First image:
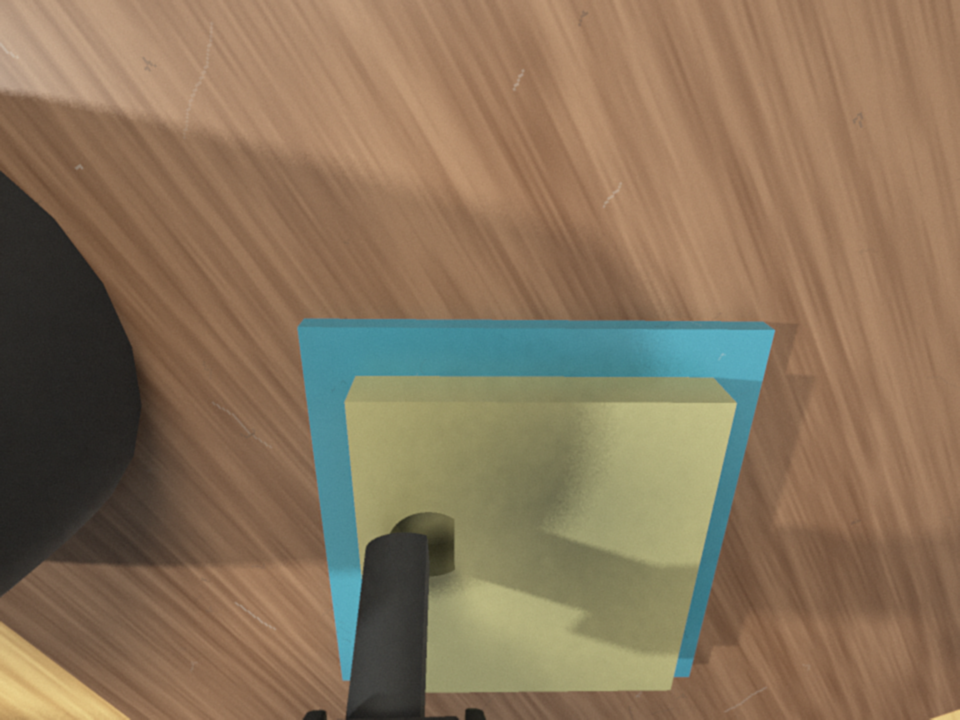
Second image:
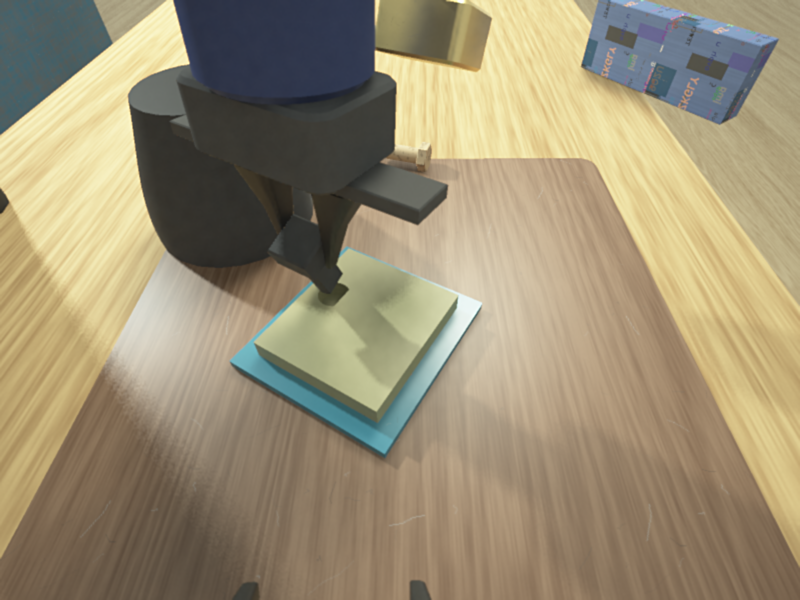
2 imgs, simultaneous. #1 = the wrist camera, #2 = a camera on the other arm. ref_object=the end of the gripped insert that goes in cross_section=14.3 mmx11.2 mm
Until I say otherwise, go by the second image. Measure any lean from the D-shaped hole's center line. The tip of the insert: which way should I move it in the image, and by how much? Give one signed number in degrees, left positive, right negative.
14°

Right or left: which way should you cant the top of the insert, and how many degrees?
Right, 14 degrees

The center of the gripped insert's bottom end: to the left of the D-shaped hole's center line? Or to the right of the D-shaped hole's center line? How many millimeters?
0.6 mm left

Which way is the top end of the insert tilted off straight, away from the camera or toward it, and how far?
Toward the camera, 16 degrees

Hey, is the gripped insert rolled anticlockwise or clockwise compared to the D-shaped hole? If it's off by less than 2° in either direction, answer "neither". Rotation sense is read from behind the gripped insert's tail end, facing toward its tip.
neither

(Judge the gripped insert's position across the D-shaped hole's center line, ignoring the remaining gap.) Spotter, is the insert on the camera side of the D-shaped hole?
No

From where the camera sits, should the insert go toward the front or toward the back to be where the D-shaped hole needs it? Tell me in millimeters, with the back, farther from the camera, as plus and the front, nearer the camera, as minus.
-4.9 mm

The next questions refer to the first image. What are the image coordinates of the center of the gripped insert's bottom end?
(405, 551)

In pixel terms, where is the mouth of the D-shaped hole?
(429, 545)

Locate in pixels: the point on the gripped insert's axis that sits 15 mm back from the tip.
(399, 640)

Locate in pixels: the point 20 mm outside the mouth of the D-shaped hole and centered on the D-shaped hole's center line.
(421, 635)

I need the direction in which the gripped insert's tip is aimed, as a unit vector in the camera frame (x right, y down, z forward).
[-0.03, -0.71, 0.70]

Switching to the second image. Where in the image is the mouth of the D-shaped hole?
(333, 294)

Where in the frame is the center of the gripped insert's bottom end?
(330, 280)

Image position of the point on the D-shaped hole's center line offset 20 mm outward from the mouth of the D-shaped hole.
(328, 264)

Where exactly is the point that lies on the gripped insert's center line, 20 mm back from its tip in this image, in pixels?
(315, 262)

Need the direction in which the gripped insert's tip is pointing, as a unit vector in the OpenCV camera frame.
[0.18, 0.38, 0.90]

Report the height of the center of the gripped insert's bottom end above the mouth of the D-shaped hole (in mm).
4.9

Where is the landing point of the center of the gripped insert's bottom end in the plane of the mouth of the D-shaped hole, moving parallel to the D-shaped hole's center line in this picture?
(331, 287)

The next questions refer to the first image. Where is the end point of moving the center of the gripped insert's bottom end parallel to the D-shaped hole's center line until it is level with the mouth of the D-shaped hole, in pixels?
(408, 532)
